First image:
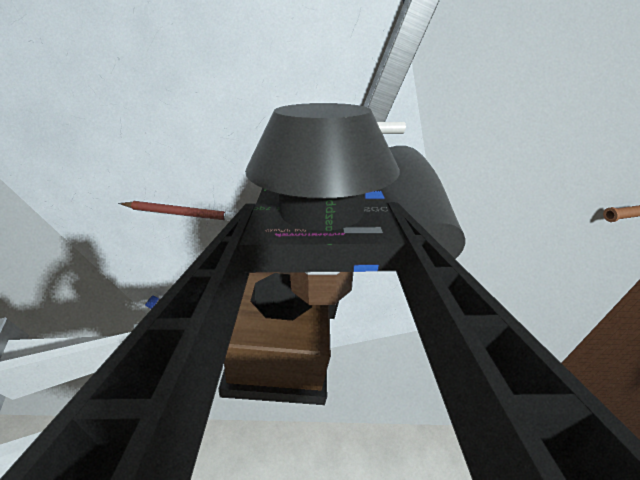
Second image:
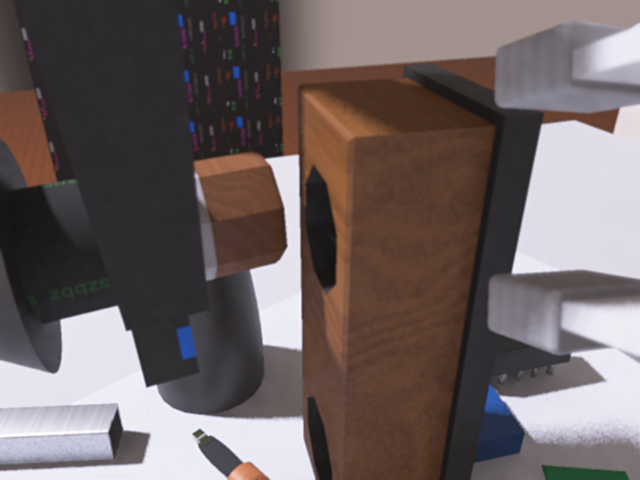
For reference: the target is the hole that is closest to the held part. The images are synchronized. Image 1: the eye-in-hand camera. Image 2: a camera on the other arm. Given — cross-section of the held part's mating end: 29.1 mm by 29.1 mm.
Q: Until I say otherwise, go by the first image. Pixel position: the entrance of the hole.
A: (282, 294)

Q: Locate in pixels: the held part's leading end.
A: (321, 284)

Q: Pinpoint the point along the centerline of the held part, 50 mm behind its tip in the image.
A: (321, 191)

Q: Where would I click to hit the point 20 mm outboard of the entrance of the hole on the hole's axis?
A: (285, 265)

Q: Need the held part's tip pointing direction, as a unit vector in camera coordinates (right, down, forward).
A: [0.00, 0.85, 0.53]

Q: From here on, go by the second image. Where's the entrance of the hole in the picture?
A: (319, 230)

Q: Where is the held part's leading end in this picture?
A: (270, 207)

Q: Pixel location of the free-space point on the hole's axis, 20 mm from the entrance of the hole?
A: (239, 239)

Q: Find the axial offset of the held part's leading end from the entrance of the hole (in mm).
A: 9.3 mm

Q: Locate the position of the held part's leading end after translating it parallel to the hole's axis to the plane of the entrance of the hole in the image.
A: (302, 203)

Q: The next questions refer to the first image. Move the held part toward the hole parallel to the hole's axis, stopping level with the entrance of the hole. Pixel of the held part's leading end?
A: (319, 296)

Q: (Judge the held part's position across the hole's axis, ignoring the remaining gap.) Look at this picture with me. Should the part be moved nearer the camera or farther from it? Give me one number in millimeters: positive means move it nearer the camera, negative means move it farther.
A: +1.8 mm

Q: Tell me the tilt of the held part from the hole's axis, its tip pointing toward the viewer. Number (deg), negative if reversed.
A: 2

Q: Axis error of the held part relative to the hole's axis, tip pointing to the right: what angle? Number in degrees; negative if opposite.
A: 8
